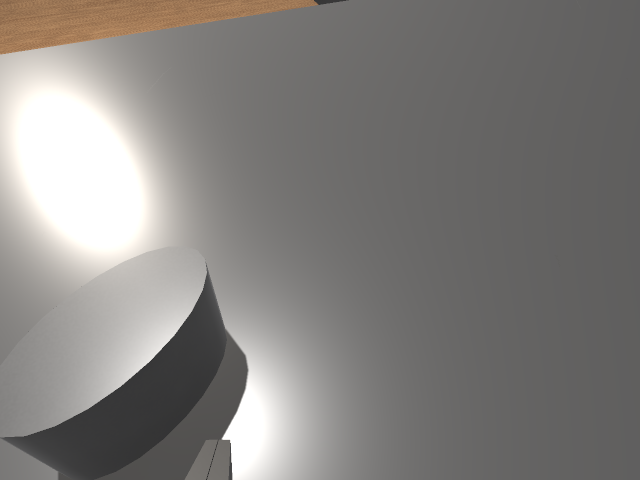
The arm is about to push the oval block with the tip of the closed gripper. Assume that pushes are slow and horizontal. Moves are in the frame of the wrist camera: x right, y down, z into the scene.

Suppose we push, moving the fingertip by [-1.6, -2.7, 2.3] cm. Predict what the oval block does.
It slides, and turns counterclockwise by about 15° (seen from above).
